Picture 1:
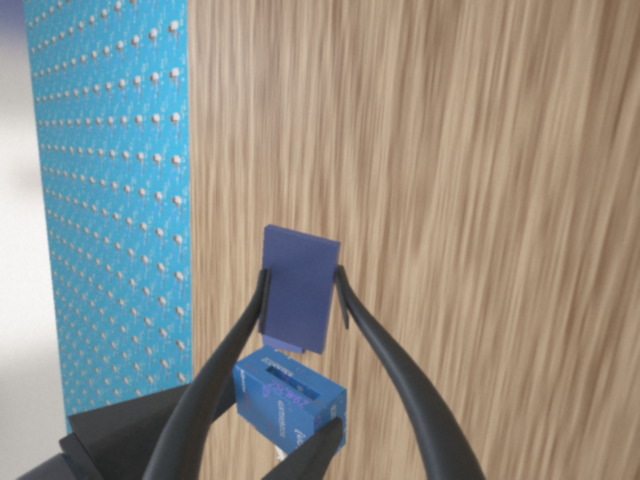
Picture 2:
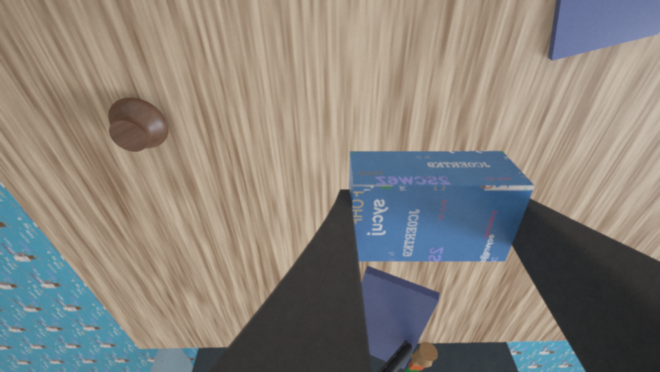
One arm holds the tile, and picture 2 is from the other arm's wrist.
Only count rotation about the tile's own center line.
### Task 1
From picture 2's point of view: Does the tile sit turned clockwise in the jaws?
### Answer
No
